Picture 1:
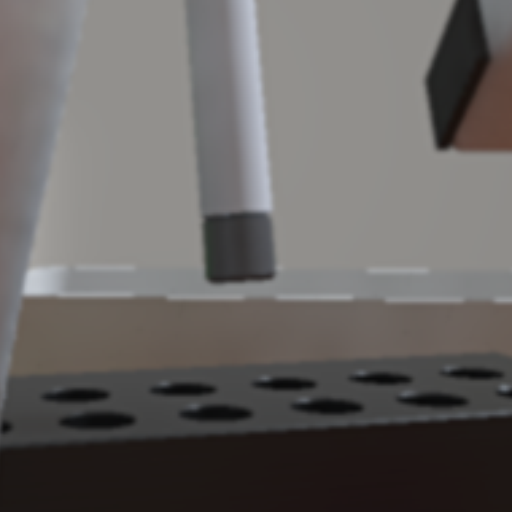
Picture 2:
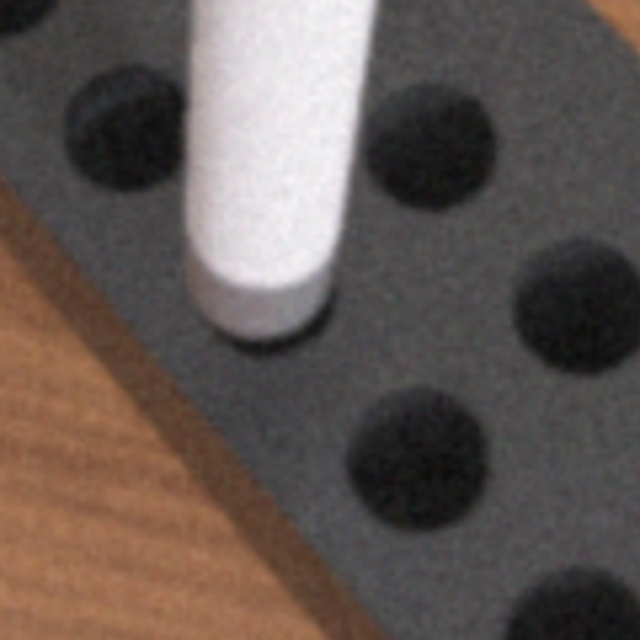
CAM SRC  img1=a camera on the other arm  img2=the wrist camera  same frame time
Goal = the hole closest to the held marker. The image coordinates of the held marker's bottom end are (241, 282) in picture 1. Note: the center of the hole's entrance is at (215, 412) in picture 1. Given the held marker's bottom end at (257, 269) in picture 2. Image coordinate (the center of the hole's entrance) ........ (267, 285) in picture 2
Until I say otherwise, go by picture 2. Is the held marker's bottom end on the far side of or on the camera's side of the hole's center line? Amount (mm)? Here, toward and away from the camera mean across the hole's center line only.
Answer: 4.8 mm to the camera's side
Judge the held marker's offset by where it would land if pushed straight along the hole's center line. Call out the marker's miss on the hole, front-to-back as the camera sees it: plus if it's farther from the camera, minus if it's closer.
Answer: -4.8 mm
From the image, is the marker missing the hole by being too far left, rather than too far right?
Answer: Yes
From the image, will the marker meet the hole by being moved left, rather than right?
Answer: No
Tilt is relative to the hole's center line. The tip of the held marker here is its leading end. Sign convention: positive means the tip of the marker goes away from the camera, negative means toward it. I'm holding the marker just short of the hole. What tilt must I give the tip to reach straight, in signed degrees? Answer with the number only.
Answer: 5.8
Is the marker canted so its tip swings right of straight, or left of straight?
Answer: Left
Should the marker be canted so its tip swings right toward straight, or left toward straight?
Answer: Right
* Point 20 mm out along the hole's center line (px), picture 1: (214, 288)
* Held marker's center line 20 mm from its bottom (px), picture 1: (231, 159)
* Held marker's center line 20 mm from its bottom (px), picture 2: (267, 161)
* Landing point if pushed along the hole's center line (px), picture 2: (263, 341)
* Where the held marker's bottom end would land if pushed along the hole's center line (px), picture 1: (242, 416)
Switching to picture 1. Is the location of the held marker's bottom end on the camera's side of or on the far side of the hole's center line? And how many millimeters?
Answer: 2.2 mm to the camera's side
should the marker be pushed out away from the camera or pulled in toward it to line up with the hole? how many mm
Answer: pushed out away from the camera, 2.2 mm
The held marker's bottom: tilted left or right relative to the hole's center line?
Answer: Right
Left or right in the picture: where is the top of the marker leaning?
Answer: Left
